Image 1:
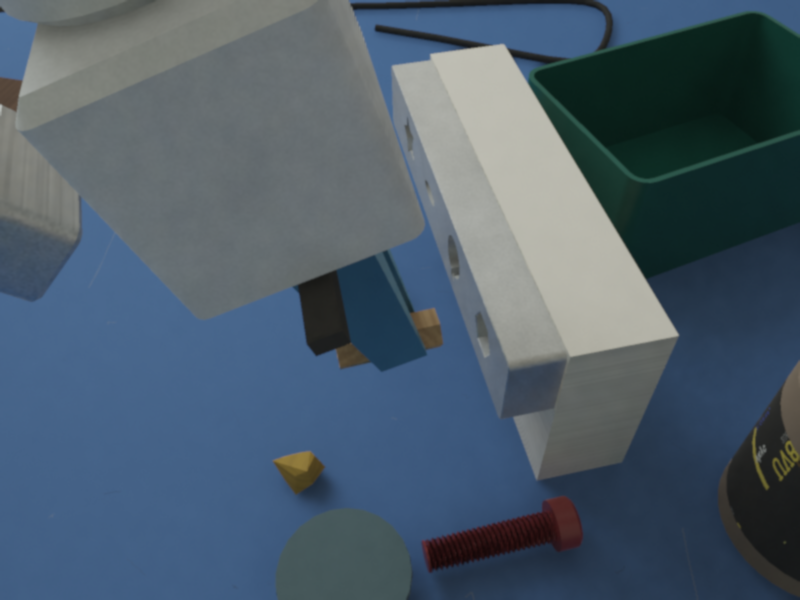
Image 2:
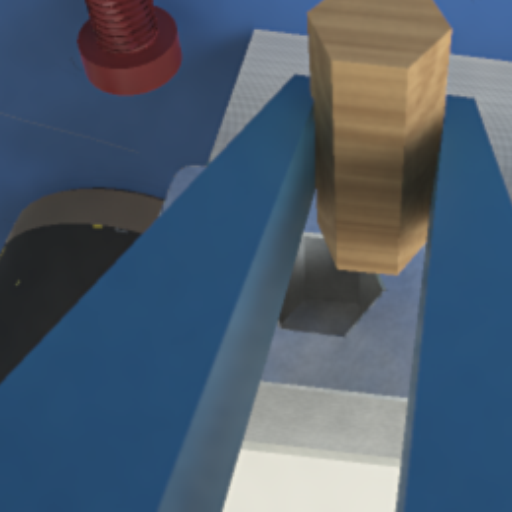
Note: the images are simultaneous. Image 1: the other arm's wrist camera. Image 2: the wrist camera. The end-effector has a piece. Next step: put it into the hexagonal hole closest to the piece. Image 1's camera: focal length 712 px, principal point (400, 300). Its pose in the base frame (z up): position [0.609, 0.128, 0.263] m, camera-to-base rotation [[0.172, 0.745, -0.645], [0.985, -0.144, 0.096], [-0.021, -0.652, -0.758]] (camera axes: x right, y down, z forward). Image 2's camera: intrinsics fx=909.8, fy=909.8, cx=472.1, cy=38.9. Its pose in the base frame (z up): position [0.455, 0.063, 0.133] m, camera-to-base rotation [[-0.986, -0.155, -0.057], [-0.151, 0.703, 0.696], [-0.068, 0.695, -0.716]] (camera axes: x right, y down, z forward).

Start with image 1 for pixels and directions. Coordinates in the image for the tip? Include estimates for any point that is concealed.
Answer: (437, 327)
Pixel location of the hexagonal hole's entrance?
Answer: (482, 334)
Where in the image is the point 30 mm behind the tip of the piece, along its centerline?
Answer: (354, 346)
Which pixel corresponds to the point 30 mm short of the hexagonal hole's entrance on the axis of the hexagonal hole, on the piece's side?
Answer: (397, 350)
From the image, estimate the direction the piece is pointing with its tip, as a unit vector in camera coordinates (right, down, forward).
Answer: [0.97, -0.21, 0.12]
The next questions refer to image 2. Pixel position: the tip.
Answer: (374, 229)
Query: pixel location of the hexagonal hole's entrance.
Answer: (323, 282)
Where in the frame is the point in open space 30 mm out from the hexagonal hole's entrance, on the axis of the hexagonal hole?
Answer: (322, 148)
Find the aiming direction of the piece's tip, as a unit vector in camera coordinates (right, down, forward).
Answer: [-0.09, 0.73, 0.68]
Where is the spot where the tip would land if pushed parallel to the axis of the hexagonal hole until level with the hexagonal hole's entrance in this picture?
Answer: (371, 286)
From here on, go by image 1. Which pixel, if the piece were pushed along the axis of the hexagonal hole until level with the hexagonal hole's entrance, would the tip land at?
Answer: (476, 320)
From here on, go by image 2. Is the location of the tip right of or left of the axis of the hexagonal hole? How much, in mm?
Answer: Right, 6.7 mm
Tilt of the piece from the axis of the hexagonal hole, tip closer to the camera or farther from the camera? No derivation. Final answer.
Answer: Closer
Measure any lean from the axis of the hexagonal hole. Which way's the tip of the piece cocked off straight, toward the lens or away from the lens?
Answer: Toward
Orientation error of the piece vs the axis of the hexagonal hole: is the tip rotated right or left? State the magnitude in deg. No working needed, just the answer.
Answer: Right, 1°
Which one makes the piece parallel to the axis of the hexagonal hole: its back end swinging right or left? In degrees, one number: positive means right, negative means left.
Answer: 1
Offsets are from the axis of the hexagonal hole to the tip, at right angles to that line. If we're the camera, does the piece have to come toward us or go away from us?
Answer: away from us
